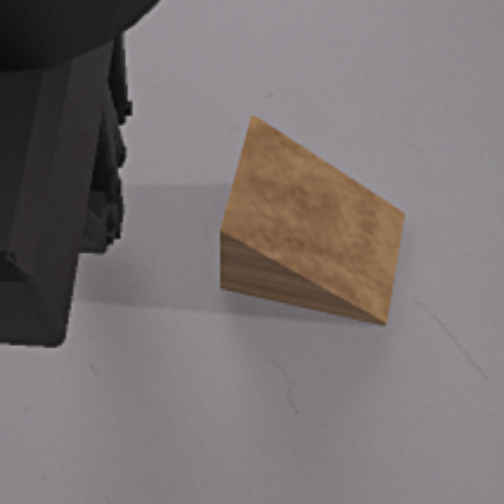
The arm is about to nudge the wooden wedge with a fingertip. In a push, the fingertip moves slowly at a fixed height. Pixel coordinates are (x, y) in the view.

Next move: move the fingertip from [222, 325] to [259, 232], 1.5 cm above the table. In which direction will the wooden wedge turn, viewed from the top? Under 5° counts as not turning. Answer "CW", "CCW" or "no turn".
CW

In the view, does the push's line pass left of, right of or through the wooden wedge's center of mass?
Left of it

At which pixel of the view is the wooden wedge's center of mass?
[293, 227]
